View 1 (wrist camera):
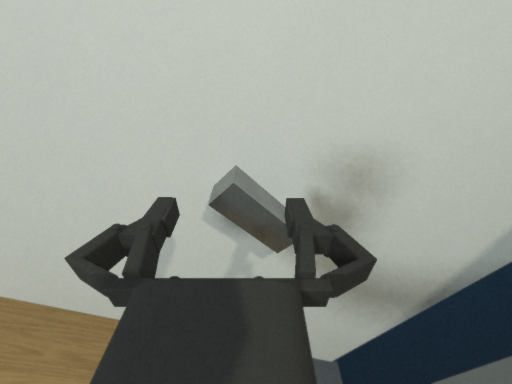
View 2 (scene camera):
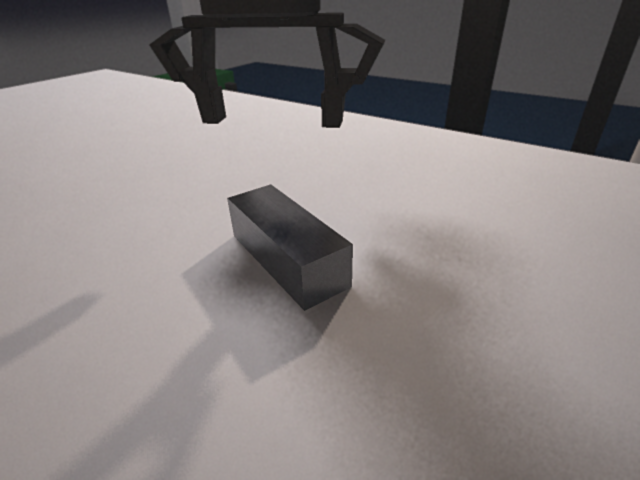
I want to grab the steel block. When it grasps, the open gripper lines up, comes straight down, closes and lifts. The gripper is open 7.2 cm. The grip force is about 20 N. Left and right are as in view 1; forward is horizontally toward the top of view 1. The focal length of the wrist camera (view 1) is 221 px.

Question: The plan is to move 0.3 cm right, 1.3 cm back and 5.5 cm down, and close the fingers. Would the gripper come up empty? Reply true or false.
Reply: true
